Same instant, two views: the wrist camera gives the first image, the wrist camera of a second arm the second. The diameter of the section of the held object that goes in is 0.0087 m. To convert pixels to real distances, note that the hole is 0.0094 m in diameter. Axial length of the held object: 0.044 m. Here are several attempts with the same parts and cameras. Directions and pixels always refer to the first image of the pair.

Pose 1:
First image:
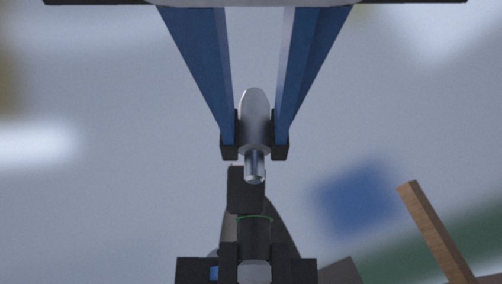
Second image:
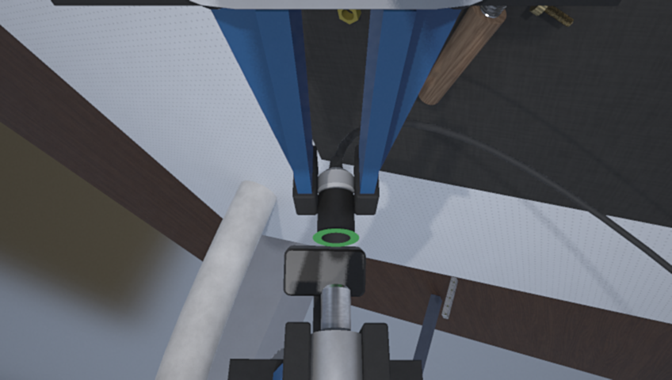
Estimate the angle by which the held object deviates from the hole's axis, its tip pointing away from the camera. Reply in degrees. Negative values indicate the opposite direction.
0
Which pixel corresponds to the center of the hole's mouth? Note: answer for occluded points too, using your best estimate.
(254, 220)
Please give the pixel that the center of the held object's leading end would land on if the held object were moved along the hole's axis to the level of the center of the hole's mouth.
(254, 220)
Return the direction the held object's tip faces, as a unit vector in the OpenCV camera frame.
[0.00, 0.90, -0.44]

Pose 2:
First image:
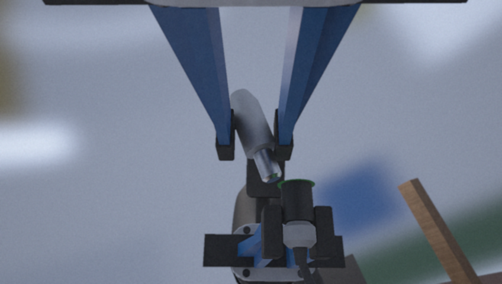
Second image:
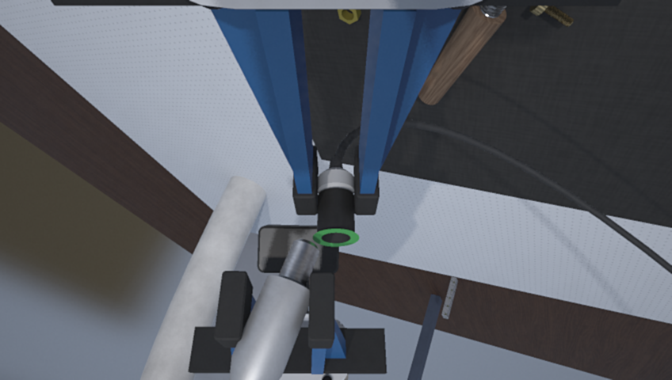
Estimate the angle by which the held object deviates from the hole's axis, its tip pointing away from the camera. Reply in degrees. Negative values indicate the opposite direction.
4
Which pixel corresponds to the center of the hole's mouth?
(296, 185)
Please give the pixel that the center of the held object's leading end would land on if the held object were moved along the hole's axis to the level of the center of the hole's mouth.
(273, 188)
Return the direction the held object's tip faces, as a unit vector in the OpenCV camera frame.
[0.34, 0.86, -0.39]
